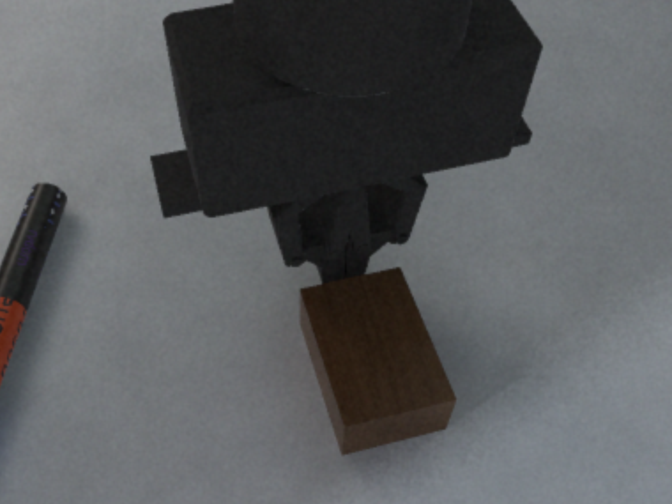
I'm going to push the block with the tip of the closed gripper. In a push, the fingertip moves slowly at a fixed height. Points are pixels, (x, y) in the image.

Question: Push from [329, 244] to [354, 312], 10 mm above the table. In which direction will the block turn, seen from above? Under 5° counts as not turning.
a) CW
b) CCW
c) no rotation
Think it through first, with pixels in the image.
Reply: In the image, it goes mostly down.
The center of mass is at [371, 358].
The push's line passes through the center of mass.
Pushing down, through the center of mass, slides it with almost no turn.
Answer: c
